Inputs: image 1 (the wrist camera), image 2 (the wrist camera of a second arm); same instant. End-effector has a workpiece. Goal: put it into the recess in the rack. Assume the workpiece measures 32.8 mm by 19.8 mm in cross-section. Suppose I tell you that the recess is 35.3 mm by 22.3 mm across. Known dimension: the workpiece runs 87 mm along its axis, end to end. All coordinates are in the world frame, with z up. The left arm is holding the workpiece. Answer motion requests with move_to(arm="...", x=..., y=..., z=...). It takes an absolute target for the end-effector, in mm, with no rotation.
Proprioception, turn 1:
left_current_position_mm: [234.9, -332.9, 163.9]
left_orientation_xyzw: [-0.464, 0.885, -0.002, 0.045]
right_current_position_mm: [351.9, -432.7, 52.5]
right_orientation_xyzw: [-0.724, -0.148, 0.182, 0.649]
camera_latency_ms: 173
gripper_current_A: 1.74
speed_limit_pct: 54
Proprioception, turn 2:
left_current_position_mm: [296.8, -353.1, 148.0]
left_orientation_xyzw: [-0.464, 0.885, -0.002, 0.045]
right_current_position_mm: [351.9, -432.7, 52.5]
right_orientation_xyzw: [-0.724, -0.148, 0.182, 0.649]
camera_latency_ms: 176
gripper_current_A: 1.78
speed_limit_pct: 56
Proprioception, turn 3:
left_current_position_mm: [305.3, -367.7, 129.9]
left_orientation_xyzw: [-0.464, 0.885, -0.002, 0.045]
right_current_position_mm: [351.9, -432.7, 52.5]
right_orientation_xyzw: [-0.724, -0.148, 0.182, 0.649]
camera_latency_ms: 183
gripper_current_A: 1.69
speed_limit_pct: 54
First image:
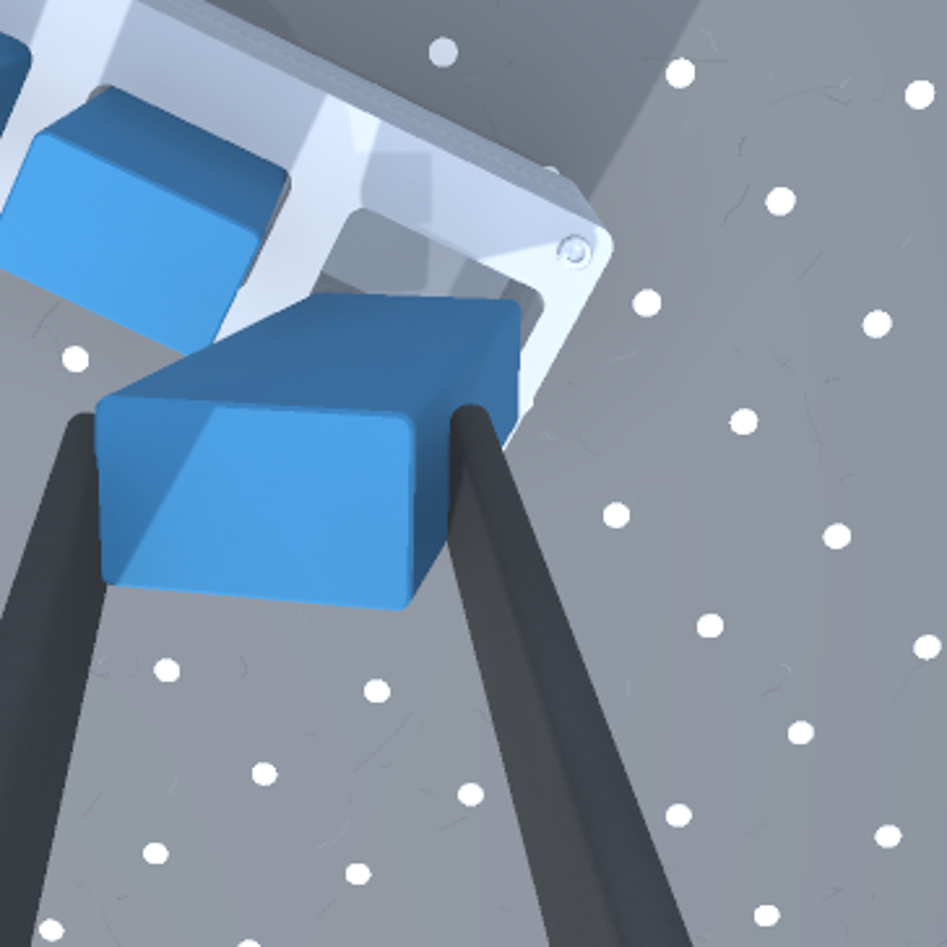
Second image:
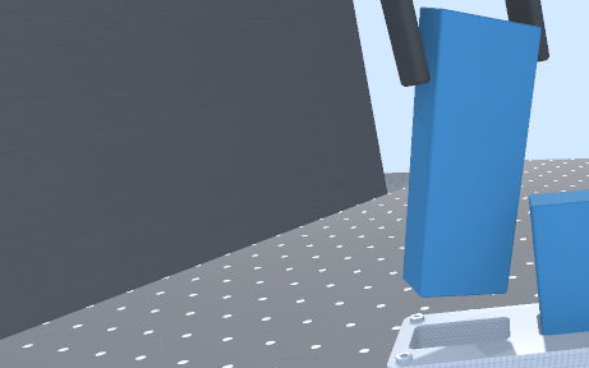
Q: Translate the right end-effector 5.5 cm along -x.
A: move_to(arm="right", x=296.9, y=-432.7, z=52.5)

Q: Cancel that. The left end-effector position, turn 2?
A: [296.8, -353.1, 148.0]
